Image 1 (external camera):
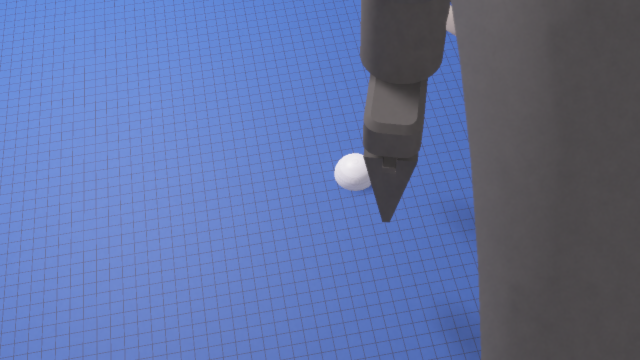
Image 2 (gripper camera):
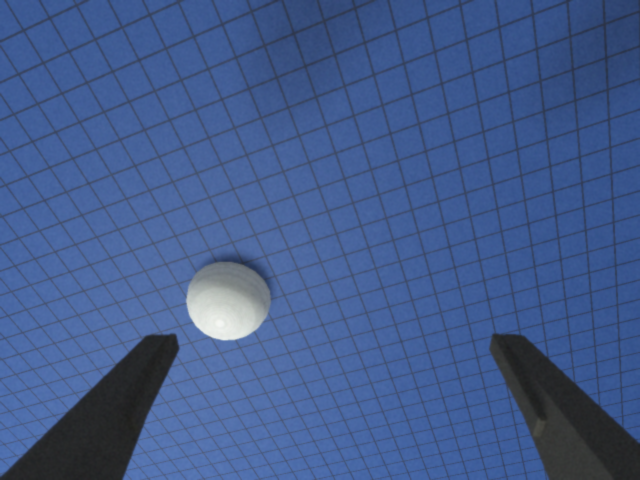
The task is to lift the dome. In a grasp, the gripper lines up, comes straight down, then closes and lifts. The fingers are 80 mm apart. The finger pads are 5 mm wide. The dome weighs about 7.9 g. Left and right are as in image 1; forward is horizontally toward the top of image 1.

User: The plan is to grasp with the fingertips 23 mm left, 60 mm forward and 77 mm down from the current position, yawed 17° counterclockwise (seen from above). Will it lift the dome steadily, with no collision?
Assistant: No

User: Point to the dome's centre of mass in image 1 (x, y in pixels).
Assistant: (355, 169)
